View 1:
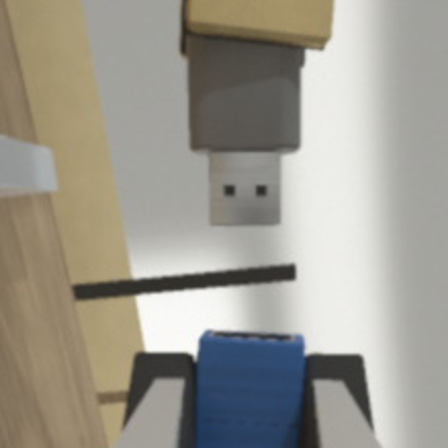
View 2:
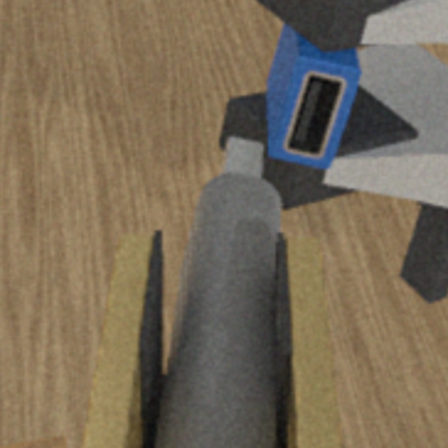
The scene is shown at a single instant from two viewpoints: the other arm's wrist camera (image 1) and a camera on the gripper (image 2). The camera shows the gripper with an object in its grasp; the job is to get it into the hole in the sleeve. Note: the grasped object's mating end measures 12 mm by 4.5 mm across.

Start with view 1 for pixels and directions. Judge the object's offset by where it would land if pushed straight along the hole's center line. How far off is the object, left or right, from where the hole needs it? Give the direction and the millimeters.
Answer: 2 mm left
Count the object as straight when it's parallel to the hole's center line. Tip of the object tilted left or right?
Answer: Right
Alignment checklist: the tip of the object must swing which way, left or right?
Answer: left
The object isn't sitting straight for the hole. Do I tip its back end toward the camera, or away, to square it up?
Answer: Toward
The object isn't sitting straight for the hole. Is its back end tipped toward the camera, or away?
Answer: Away
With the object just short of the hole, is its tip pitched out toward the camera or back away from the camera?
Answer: Out toward the camera
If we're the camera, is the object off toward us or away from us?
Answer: away from us
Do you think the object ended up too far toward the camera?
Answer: No
